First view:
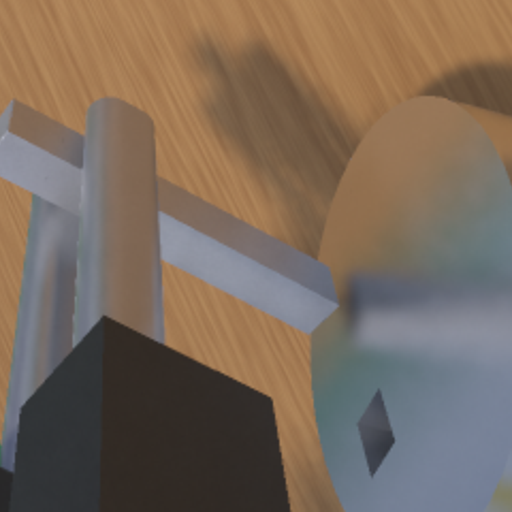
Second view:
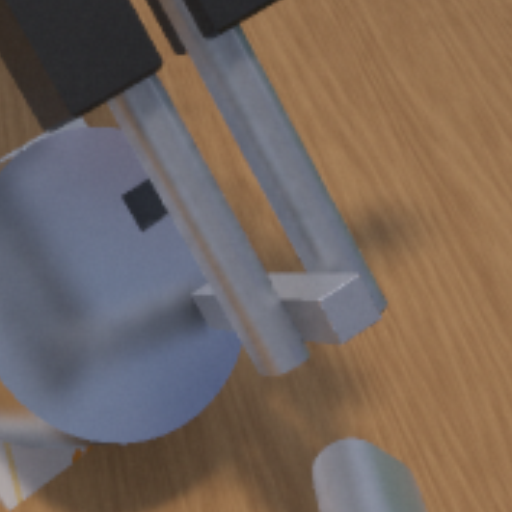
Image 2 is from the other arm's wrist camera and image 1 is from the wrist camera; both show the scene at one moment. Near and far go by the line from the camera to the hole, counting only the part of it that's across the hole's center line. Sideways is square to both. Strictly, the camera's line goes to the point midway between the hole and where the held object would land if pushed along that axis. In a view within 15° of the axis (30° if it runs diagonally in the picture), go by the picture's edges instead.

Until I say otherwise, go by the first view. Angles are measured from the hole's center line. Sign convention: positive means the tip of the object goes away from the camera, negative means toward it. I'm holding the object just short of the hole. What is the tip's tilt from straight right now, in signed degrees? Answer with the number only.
11
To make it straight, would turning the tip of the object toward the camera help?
Yes
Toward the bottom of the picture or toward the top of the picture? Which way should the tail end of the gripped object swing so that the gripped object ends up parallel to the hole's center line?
Down
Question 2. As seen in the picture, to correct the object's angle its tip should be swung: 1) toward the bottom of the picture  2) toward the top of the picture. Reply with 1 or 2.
2
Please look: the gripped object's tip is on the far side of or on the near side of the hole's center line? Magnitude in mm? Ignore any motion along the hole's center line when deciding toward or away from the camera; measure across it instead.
Far side, 20 mm
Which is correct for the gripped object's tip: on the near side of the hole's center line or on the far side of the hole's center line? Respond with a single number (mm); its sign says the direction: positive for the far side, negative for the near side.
20
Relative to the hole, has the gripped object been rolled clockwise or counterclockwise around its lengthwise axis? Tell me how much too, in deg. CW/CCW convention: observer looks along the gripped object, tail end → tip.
0°
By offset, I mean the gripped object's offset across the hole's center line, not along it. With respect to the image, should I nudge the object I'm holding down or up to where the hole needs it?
down
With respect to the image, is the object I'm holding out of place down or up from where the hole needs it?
up
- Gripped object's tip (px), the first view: (320, 300)
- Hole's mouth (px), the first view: (375, 432)
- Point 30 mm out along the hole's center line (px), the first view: (208, 395)
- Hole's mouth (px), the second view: (146, 204)
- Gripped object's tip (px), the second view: (216, 300)
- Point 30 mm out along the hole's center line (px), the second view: (215, 176)
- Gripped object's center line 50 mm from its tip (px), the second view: (299, 306)
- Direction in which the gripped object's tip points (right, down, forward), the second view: [-0.28, -0.07, 0.96]
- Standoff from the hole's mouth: 3 mm
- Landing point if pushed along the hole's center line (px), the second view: (209, 302)
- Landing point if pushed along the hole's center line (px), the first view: (335, 304)
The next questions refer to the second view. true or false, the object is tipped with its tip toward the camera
false
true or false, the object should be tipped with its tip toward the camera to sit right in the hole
true
